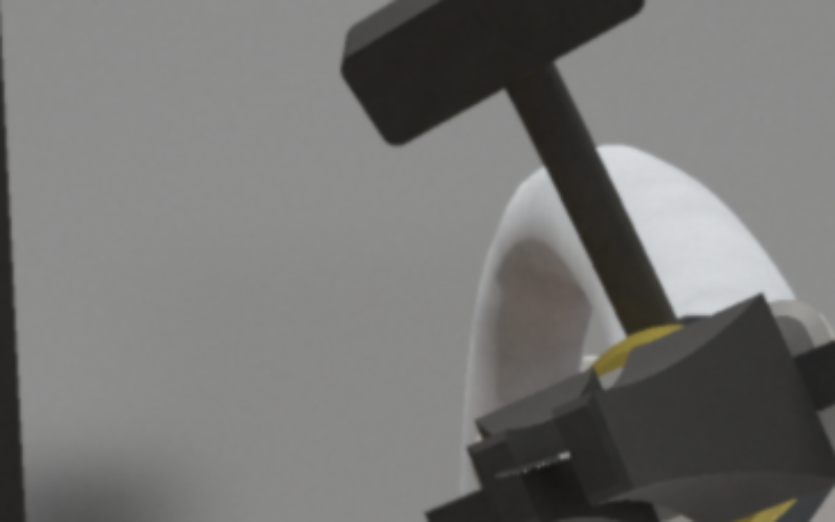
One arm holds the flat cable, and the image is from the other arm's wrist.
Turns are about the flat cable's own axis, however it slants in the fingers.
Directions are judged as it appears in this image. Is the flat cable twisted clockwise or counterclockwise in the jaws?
Clockwise
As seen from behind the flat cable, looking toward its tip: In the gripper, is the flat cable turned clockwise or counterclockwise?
Counterclockwise
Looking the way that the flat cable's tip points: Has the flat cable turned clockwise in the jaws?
No
